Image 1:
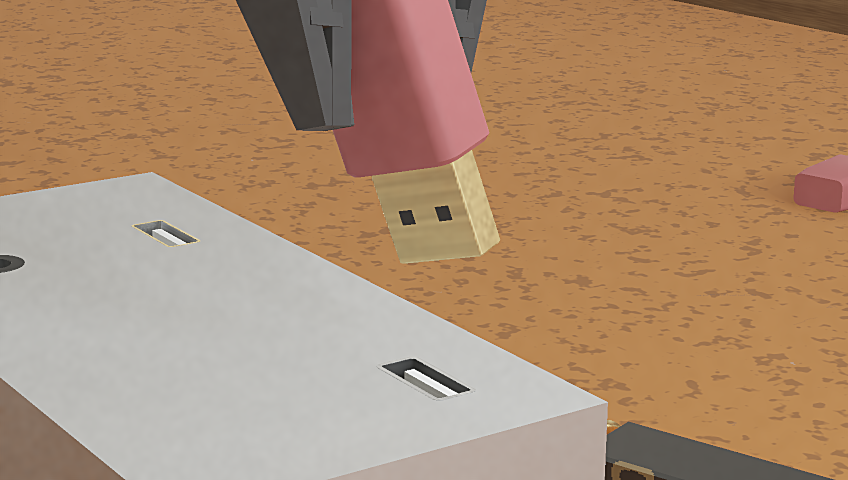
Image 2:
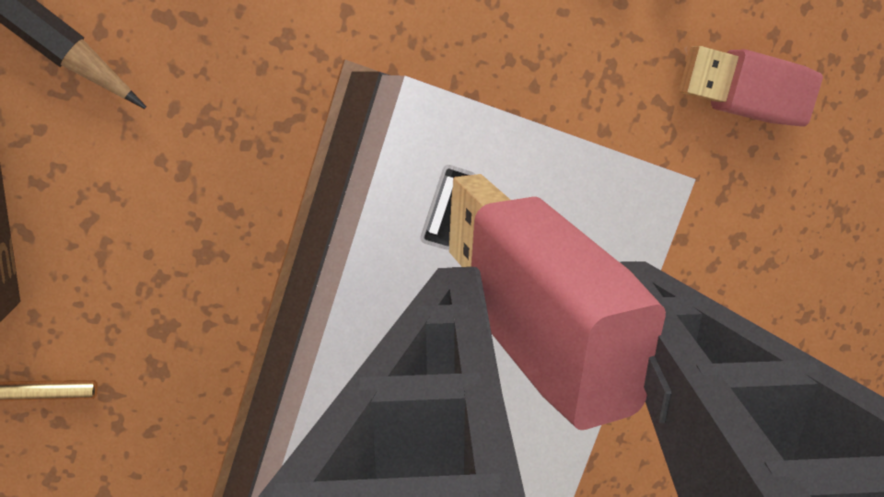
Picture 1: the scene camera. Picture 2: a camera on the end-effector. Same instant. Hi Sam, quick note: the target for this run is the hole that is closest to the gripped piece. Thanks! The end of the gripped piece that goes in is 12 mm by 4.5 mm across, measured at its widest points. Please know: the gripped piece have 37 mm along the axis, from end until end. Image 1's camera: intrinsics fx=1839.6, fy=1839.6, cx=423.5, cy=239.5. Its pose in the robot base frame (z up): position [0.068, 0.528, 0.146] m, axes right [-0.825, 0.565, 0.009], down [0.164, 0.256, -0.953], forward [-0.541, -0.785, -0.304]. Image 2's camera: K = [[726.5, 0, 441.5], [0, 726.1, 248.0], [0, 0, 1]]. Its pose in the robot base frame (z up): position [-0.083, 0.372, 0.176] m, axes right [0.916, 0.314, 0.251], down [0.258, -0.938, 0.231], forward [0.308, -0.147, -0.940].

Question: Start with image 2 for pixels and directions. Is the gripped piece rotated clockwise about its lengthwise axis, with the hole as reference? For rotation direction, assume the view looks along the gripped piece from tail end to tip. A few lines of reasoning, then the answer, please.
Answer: Across its tip, its midline runs from [450, 215] to [478, 211]
Matched to the hole, that would run from [451, 210] to [477, 216]
So it's rolled about 22° counterclockwise
=> no
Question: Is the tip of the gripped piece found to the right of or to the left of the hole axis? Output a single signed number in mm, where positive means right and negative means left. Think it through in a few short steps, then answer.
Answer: Tip at [464, 213], hole at [448, 207]
Gap along the axis ≈ 15.6 mm
Pushed straight in, it lands at [437, 195]
Its miss has a component of 10.7 px left
Scale that way ≈ 5.94 px/mm
Offset = 10.7 / 5.94 = 1.8 mm
=> -1.8
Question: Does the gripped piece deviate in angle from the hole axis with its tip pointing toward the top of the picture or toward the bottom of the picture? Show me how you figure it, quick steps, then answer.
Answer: Tip at [464, 213]
30 mm back along its center line: [580, 330]
If it were straight, that would be at [545, 267]
The difference has a component of 70.8 px toward the bottom of the picture
At about 8.97 px/mm, that's 70.8 / 8.97 = 7.9 mm
Its tail end leans asin(7.9 / 30) = 15° that way, so its tip points toward the top of the picture
=> up
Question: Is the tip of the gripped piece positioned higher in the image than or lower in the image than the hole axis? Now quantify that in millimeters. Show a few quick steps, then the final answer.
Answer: Tip at [464, 213], hole at [448, 207]
Gap along the axis ≈ 15.6 mm
Pushed straight in, it lands at [437, 195]
Its miss has a component of 12.6 px toward the top of the picture
Scale that way ≈ 6.05 px/mm
Offset = 12.6 / 6.05 = 2.1 mm
=> 2.1 mm higher
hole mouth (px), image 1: [425, 378]
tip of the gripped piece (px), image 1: [450, 253]
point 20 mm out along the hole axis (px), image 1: [427, 217]
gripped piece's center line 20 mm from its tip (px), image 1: [397, 92]
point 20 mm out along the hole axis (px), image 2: [486, 233]
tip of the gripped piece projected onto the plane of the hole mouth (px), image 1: [448, 377]
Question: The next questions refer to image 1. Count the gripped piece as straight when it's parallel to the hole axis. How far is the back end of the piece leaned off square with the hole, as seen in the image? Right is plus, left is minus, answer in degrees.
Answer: -18°
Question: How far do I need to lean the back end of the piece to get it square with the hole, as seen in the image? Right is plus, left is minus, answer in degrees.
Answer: 18°
